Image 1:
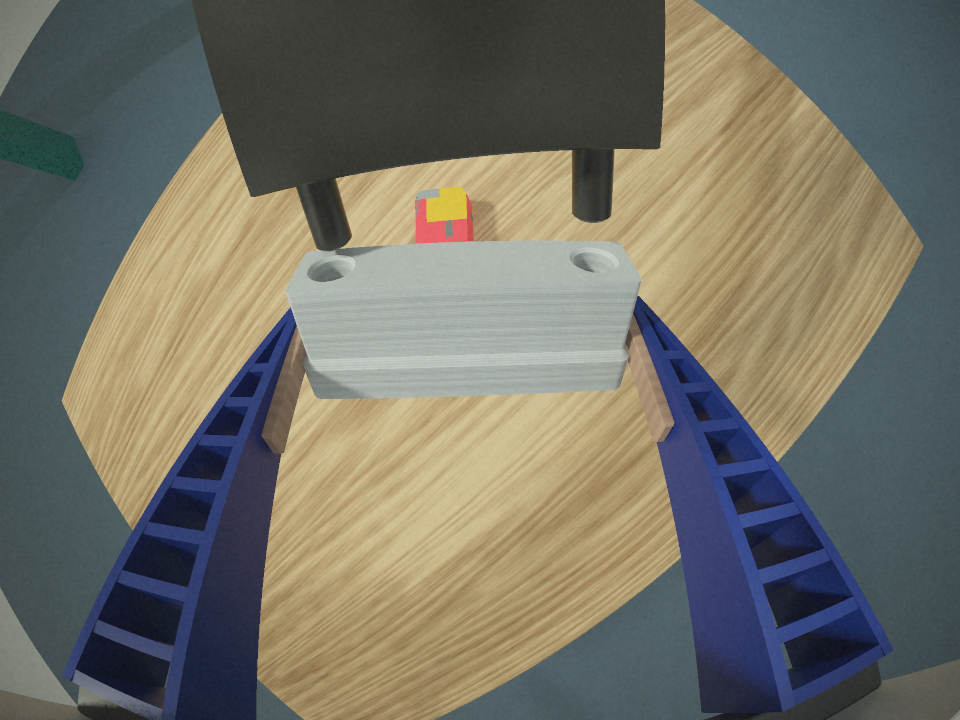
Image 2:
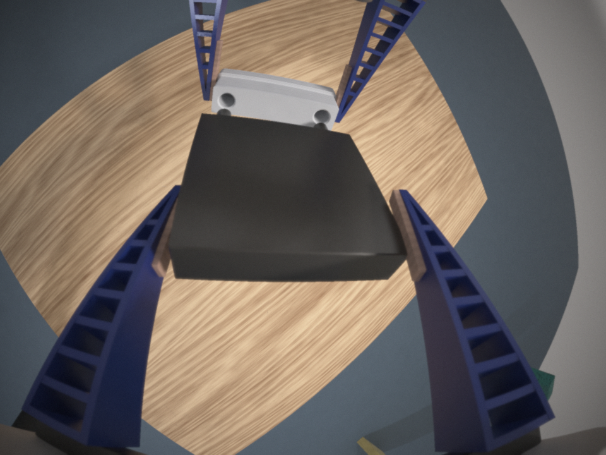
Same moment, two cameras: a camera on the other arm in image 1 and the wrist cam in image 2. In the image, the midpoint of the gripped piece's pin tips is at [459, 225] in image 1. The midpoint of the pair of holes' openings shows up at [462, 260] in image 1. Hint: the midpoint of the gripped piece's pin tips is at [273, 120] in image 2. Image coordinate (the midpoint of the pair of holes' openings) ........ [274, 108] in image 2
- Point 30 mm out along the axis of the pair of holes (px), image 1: [456, 78]

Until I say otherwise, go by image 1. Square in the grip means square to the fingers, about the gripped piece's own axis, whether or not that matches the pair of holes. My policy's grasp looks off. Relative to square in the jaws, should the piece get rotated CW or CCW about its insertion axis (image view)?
CCW

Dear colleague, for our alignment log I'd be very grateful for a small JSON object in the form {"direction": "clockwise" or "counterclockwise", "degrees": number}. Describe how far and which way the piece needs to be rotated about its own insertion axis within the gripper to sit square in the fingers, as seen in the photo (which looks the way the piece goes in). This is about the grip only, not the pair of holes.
{"direction": "counterclockwise", "degrees": 13}
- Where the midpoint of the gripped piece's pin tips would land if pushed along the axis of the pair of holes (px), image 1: [460, 247]

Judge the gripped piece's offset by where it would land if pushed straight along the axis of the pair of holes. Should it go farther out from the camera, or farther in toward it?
Farther in toward the camera, 4.5 mm.

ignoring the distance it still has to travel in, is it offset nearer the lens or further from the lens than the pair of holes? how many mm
further from the lens, 4.5 mm
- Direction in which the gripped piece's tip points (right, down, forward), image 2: [-0.16, -0.75, 0.64]
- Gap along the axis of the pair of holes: 4.3 mm
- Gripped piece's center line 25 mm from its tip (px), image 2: [278, 149]

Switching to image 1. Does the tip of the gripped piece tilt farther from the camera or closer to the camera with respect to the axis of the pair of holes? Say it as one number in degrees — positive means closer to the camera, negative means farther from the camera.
-1

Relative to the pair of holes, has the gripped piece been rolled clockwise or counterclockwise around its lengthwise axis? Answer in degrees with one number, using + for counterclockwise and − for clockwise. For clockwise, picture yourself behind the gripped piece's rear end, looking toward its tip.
-1
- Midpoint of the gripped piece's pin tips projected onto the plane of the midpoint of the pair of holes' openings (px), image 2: [273, 116]

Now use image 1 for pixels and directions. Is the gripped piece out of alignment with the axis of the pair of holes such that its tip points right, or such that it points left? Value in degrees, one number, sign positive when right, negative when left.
6

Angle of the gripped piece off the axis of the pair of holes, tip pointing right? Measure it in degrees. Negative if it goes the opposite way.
6

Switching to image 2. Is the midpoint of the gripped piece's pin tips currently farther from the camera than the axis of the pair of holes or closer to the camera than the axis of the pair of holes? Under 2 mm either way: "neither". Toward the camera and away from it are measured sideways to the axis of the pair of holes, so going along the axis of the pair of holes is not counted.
Farther

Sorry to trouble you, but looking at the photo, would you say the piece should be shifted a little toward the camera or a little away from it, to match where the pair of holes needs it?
toward

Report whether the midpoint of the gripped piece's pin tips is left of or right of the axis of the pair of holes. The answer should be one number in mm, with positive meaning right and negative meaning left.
-0.4

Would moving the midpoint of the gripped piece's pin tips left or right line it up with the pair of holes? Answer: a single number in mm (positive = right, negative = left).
0.4
